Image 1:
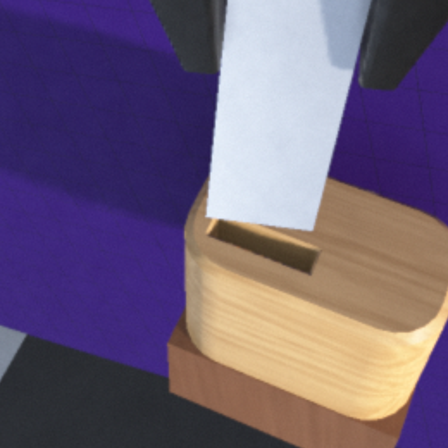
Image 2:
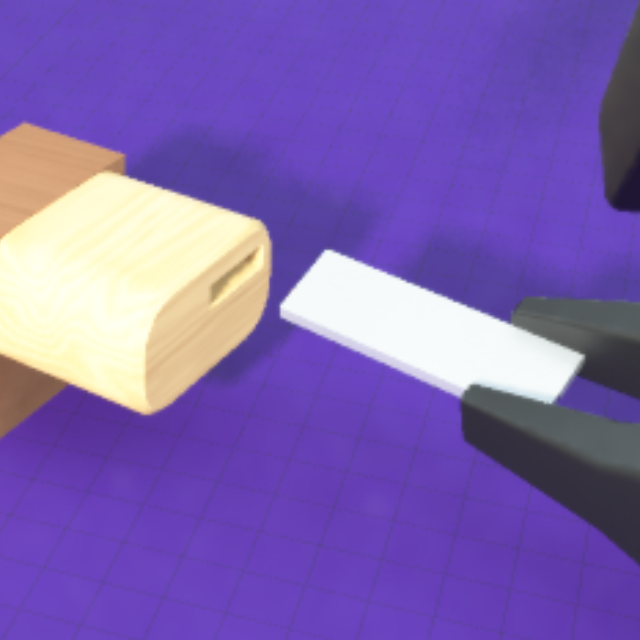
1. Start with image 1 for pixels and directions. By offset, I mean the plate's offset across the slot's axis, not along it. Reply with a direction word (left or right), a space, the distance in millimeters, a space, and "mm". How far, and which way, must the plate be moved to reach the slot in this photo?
right 1.1 mm
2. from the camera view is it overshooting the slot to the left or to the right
to the left
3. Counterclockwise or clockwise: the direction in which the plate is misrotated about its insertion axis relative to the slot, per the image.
counterclockwise
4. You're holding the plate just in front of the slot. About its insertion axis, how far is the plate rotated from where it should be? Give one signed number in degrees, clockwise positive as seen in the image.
-16°
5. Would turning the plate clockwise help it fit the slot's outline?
Yes.
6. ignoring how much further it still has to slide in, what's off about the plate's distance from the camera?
it's too close
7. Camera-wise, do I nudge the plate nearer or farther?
farther
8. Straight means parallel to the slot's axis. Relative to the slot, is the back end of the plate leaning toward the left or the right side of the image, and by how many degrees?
Toward the right side, 2 degrees
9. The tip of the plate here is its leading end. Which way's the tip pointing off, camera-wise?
Toward the camera.
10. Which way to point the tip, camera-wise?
Away from the camera.
